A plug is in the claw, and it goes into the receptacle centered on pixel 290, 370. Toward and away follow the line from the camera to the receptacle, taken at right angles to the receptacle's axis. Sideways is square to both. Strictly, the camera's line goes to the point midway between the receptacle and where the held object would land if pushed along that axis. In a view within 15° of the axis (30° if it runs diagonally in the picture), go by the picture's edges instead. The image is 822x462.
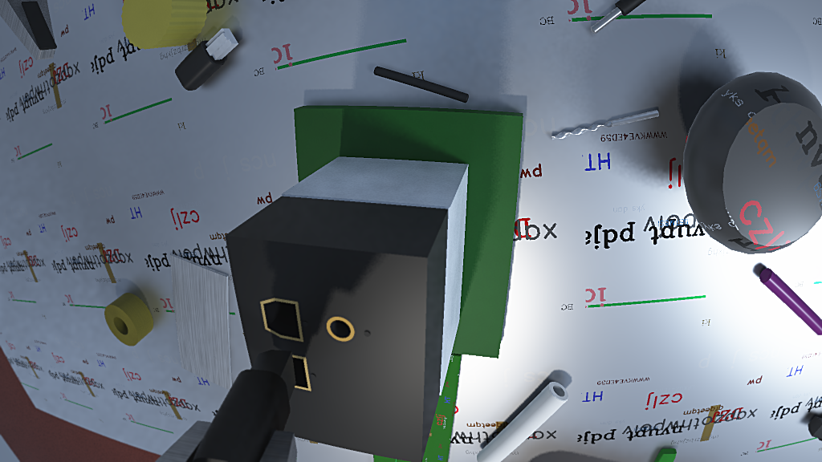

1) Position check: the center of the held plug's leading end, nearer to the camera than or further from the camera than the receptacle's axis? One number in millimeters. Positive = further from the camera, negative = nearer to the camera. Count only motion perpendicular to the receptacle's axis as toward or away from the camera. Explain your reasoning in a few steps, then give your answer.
Tip at [277, 366], receptacle at [290, 370]
Gap along the axis ≈ 7.4 mm
Pushed straight in, it lands at [286, 353]
Its miss has a component of 12.0 px nearer to the camera
Scale that way ≈ 1.84 px/mm
Offset = 12.0 / 1.84 = 6.5 mm
So: -6.5

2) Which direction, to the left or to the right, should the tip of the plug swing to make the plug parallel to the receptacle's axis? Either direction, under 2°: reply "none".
Right

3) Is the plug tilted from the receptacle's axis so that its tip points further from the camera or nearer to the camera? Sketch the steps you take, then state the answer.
If it were straight, the plug would be seen about 50° from end-on
It's seen about 38° from end-on
Its back end leans 50 - 38 = 12° nearer to the camera, so its tip points further from the camera
So: Further

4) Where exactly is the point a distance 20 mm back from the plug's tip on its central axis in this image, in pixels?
[260, 402]

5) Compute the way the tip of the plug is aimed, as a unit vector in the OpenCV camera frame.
[0.01, -0.30, 0.96]
